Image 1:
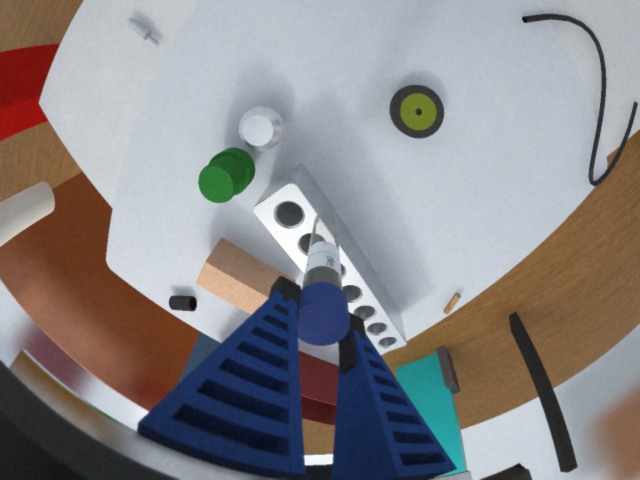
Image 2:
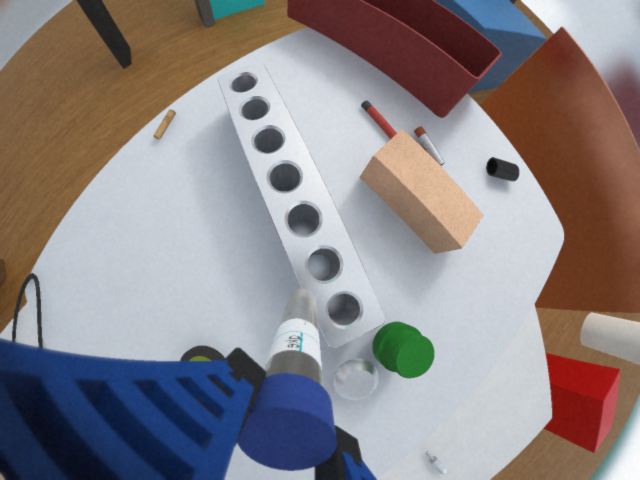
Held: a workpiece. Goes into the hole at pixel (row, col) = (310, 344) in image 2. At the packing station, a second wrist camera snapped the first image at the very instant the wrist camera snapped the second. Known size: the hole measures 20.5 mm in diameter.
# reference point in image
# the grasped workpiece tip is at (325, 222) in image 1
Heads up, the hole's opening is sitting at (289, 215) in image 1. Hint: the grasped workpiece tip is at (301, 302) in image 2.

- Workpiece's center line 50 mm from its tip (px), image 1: (323, 253)
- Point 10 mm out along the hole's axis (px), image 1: (286, 221)
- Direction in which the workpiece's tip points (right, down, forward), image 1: [0.04, -0.40, 0.91]
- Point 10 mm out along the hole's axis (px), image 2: (347, 312)
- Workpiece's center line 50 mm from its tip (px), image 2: (297, 335)
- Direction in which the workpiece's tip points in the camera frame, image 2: [-0.03, -0.05, 1.00]
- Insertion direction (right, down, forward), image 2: [-0.09, 0.12, 0.99]
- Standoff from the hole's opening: 6.2 mm
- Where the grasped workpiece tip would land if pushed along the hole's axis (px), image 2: (301, 300)
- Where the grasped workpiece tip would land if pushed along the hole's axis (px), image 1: (325, 218)
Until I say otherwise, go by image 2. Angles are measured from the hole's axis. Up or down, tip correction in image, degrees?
Down 10°
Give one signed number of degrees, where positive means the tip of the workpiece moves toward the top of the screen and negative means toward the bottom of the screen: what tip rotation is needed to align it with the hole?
-10
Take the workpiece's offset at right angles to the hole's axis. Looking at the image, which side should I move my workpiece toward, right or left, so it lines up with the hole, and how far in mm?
Right, 26.7 mm
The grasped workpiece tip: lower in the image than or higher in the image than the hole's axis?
Higher
